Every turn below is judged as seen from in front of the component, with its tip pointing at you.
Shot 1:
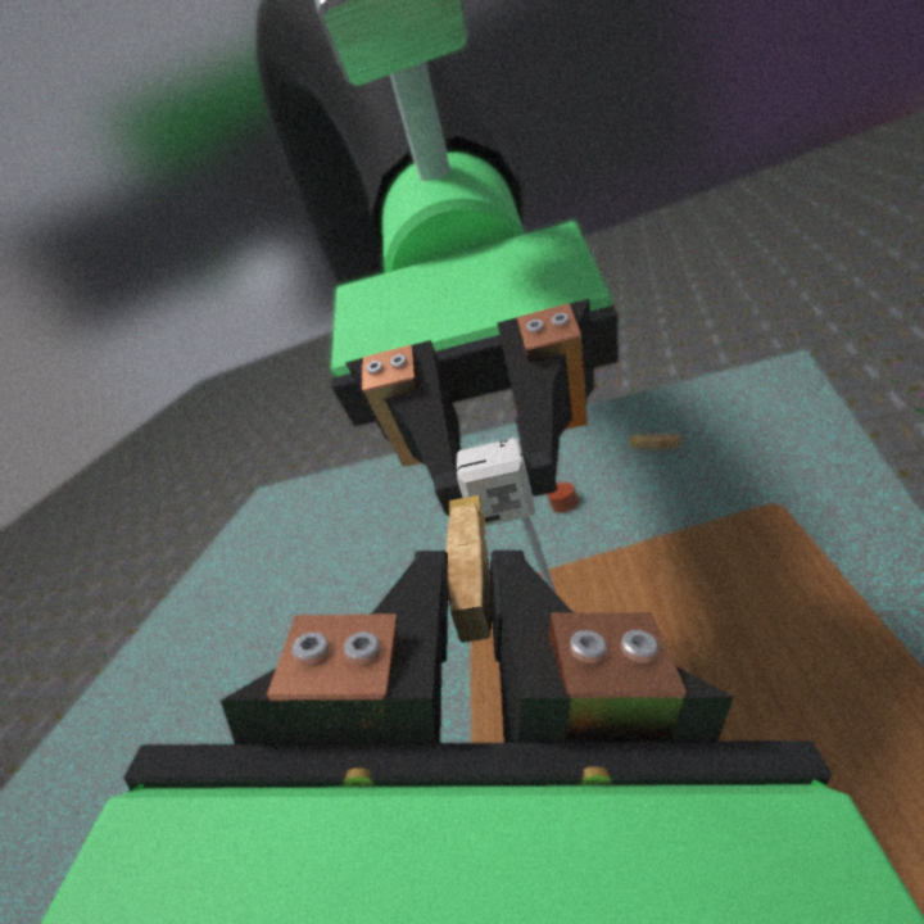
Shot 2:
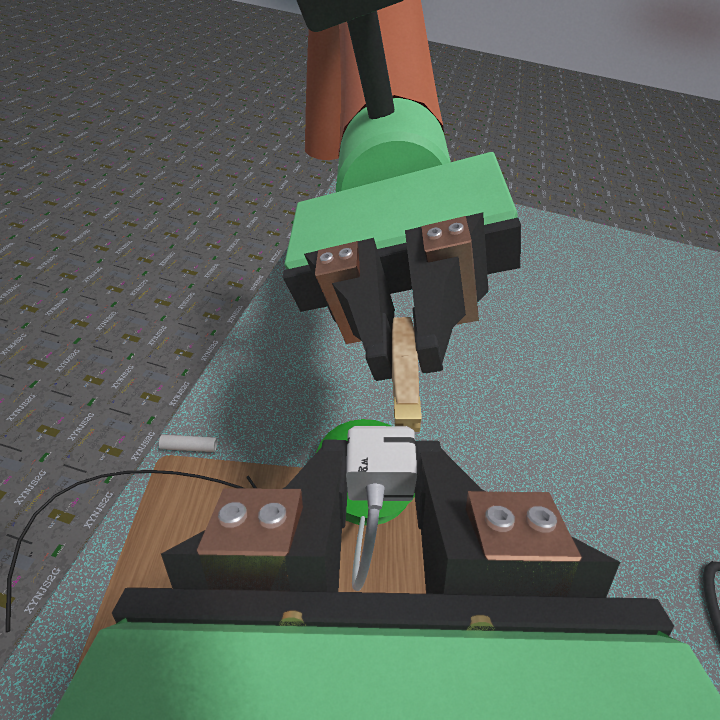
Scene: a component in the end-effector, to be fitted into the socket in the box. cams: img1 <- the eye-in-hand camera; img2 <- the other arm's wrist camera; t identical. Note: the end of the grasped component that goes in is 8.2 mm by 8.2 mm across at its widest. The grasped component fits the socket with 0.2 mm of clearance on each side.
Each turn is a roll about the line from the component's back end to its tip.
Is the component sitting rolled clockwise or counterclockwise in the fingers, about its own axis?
clockwise
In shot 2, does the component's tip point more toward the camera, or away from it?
toward
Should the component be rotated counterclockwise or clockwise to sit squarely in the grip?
counterclockwise
